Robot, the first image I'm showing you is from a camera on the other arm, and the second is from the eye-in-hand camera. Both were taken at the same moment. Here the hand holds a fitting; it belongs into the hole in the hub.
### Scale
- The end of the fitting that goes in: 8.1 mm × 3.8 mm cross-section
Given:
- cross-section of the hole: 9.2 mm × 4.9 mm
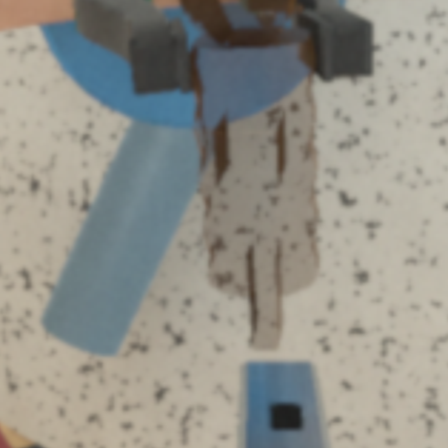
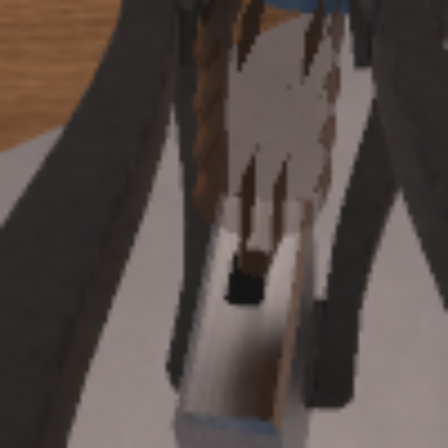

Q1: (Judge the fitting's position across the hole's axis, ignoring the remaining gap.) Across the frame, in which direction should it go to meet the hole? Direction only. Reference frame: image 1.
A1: right
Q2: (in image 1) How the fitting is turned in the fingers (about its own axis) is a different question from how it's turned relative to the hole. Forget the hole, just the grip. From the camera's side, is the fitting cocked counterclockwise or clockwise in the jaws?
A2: clockwise
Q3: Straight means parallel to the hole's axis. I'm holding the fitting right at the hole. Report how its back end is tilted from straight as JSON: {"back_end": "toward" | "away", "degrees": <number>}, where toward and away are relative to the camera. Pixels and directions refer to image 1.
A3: {"back_end": "toward", "degrees": 10}
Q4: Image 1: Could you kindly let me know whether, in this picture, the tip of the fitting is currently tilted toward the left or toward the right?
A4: The tip is tilted toward the right.
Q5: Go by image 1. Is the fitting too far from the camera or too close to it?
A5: Too far from the camera, by 4 mm.
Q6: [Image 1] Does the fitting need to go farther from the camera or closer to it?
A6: Closer to the camera, by 4 mm.
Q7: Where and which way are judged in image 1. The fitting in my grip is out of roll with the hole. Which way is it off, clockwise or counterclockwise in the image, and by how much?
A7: Clockwise, by 8°.
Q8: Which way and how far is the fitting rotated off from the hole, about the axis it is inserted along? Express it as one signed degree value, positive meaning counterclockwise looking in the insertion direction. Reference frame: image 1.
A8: -8°
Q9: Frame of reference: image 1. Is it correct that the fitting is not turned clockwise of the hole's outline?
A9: No
